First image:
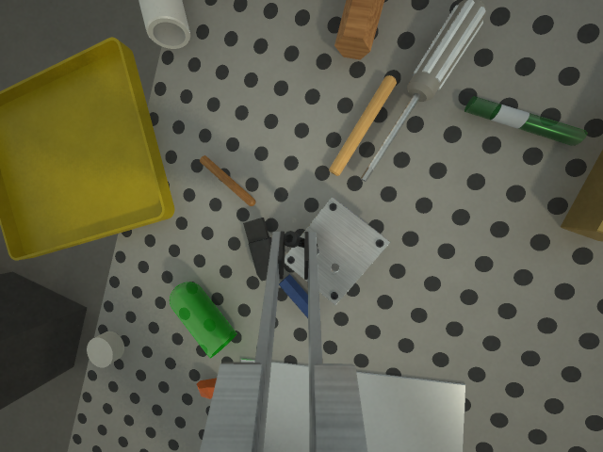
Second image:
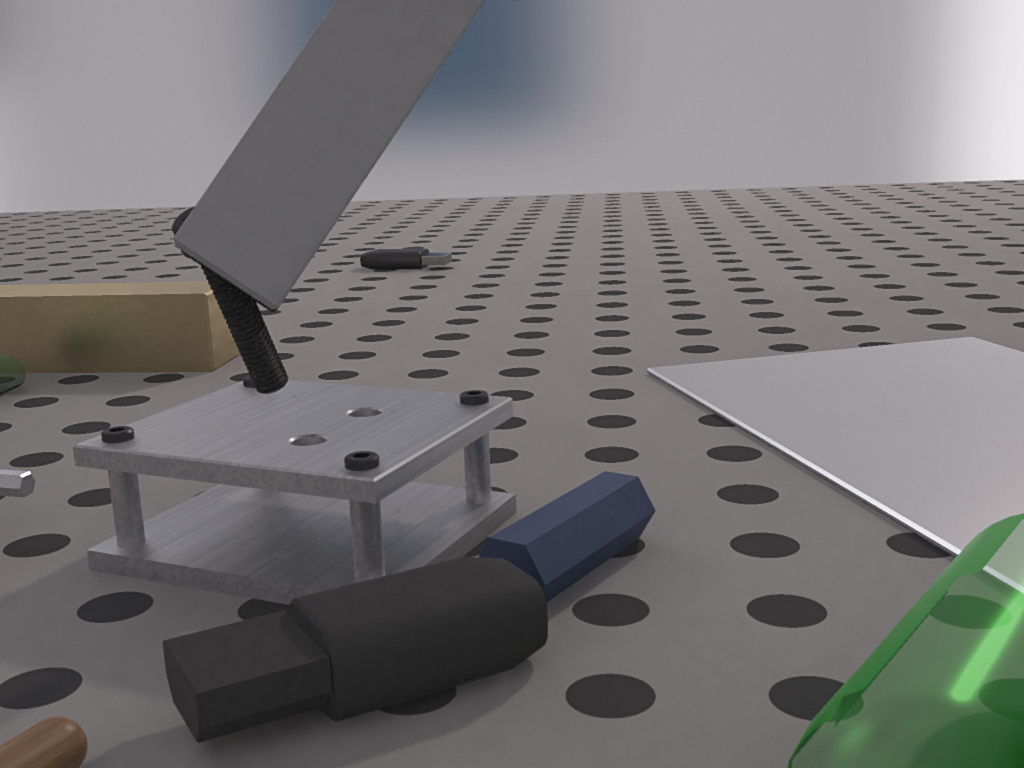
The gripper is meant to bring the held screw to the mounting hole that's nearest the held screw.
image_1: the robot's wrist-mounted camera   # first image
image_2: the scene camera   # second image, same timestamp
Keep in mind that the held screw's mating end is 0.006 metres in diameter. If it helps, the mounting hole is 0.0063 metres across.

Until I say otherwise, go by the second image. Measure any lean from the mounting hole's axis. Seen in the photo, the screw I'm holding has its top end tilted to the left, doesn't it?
Yes
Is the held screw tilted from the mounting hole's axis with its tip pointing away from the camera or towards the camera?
Away
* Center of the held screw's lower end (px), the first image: (314, 246)
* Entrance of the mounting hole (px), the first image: (314, 251)
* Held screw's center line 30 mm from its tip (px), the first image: (292, 239)
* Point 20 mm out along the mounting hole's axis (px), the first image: (311, 256)
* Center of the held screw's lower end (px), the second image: (272, 384)
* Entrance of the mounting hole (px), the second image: (308, 439)
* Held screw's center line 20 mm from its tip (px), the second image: (230, 286)
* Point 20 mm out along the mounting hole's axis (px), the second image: (299, 326)
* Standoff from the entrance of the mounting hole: 10.3 mm
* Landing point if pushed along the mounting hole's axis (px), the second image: (277, 441)
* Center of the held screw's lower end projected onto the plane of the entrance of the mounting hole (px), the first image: (316, 244)
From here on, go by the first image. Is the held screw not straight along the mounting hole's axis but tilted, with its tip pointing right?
Yes
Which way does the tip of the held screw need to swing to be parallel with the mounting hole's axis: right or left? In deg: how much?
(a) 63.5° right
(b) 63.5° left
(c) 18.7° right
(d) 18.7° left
d
